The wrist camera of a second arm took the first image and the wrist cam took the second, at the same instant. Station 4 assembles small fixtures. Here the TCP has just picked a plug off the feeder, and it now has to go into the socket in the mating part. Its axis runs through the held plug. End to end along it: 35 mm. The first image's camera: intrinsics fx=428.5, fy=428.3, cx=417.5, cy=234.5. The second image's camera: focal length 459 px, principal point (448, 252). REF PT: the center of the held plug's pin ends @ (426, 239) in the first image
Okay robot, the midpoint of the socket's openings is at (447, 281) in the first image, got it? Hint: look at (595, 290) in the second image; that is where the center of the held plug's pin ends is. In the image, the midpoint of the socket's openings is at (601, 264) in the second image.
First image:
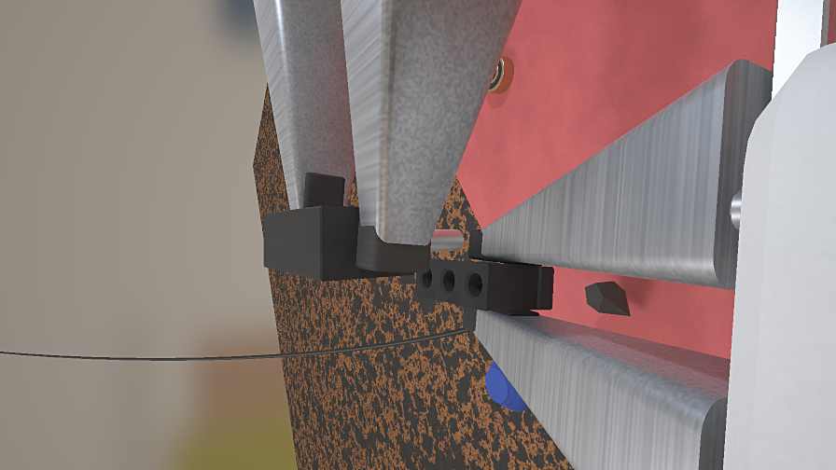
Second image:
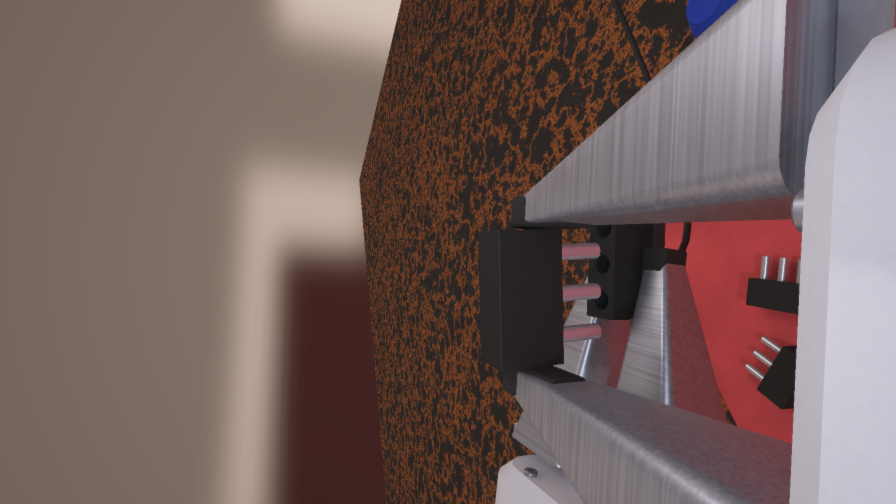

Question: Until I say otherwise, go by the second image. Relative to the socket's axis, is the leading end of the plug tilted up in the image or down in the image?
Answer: up
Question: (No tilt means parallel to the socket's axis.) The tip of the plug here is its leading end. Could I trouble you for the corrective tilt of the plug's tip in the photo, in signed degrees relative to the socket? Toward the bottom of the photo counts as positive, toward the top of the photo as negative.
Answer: +4°
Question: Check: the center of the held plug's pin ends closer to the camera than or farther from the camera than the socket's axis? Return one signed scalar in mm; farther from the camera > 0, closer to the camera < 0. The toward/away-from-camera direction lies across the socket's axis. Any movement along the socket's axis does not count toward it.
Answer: -11
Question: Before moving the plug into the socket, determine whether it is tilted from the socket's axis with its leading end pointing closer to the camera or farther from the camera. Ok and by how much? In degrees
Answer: 5 degrees closer
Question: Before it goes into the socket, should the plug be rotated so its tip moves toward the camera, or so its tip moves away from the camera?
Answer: It should be rotated so its tip moves away from the camera.
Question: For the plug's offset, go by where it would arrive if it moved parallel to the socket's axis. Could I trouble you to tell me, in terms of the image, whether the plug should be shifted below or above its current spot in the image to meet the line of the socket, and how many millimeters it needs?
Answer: Above, 8 mm
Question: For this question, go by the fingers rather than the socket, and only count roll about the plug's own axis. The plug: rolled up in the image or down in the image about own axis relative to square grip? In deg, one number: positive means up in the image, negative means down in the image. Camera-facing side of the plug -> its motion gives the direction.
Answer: 0
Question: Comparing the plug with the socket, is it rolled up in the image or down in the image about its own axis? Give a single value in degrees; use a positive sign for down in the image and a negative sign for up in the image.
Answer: 1
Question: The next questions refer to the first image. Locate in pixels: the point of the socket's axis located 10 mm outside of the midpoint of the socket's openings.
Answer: (416, 280)
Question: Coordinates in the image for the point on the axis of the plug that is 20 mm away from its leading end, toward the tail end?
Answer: (354, 240)
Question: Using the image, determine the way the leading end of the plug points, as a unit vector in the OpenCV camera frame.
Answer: [0.83, -0.01, 0.56]
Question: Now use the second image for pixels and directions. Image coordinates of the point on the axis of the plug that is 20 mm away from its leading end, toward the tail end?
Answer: (537, 295)
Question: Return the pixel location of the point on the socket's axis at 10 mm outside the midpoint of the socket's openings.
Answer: (577, 263)
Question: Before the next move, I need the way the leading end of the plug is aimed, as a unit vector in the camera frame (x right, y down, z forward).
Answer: [0.93, -0.03, 0.35]
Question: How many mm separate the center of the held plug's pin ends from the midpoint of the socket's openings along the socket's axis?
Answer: 12 mm
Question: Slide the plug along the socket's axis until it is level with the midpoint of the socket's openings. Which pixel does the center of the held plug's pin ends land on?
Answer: (625, 291)
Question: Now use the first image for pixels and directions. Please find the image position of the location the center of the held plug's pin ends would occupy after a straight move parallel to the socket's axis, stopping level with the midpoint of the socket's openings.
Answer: (466, 242)
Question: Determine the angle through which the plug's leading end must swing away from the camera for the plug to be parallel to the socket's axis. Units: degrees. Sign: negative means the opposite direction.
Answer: -5
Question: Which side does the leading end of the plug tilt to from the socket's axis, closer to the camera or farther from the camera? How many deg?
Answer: 5 degrees farther
